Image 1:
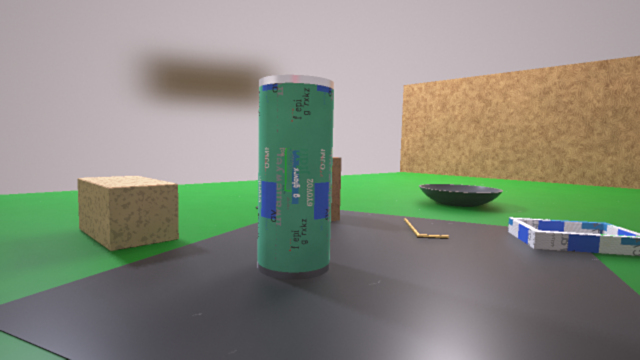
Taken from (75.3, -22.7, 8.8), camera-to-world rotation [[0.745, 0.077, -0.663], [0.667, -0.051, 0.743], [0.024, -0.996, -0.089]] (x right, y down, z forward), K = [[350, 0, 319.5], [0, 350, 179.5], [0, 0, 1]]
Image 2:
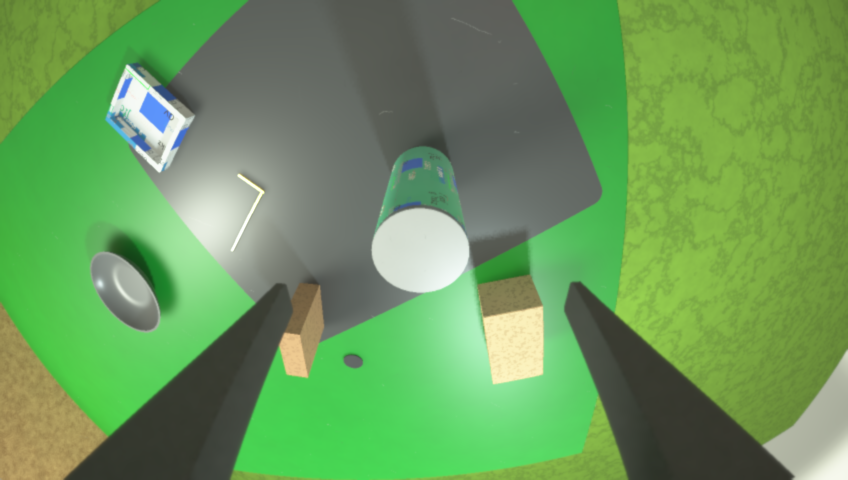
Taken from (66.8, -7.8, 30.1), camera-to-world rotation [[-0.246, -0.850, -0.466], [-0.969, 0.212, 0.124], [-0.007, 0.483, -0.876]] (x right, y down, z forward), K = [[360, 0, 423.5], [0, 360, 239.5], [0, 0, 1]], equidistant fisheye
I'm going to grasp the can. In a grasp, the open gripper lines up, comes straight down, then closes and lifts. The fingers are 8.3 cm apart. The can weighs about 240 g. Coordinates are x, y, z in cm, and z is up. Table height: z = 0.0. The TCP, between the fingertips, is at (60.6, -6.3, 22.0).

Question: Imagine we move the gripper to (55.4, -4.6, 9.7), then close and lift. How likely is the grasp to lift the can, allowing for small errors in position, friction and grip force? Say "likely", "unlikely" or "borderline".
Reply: borderline

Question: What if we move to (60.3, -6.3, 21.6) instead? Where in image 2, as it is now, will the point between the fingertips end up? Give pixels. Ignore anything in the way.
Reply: (430, 297)

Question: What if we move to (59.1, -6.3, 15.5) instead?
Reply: (435, 234)

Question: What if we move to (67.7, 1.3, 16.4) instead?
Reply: (213, 110)

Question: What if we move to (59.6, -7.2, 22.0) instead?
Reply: (465, 318)
